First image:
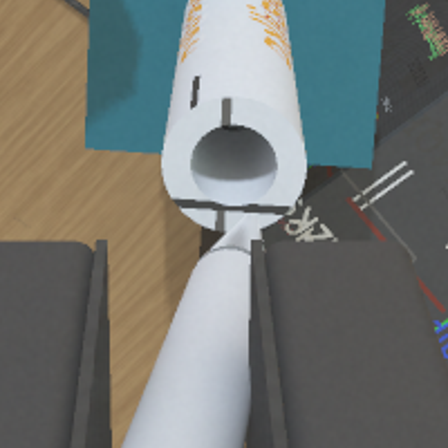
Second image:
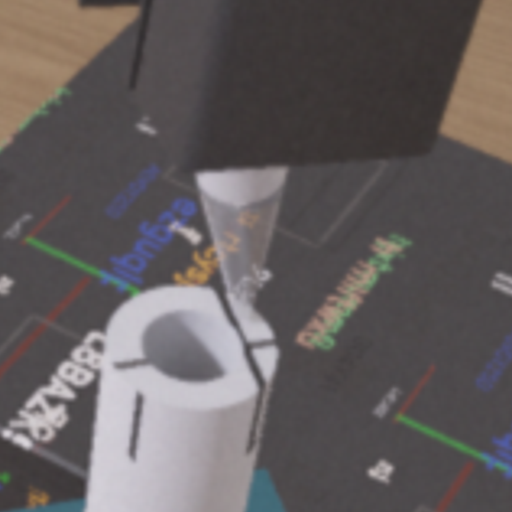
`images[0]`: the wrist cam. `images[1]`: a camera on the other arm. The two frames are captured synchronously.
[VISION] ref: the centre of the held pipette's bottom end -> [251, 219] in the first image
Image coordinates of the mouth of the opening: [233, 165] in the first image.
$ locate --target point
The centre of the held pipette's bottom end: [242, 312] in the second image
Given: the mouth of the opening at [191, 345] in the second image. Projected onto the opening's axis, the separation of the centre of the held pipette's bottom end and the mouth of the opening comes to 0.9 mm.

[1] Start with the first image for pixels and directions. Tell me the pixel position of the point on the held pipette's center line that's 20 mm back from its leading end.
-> [227, 300]
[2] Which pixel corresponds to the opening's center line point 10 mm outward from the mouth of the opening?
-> [233, 217]
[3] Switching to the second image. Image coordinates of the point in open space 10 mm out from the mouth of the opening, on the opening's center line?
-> [205, 256]
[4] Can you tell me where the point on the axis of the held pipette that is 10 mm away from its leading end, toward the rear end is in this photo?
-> [241, 238]
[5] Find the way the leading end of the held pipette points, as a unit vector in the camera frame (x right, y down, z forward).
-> [0.11, 0.52, 0.85]
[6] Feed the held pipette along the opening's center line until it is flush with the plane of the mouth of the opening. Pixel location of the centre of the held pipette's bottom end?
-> [241, 320]
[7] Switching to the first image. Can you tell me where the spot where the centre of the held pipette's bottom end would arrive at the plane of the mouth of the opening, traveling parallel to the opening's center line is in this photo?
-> [251, 215]
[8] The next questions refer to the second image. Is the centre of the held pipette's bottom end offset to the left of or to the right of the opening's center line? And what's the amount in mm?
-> 3.8 mm right
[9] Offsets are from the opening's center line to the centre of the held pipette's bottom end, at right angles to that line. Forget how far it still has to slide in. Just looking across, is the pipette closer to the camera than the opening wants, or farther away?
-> farther away
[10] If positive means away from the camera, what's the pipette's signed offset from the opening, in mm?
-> +4.0 mm
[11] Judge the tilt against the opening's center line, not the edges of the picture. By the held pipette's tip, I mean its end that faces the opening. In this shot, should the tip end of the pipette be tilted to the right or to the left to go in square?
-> It should be tilted to the left.
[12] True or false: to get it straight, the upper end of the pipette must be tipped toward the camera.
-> False
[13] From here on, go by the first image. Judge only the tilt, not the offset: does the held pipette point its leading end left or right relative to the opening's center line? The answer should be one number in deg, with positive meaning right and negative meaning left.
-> 6
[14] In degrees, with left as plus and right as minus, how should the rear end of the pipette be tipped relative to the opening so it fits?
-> -6°
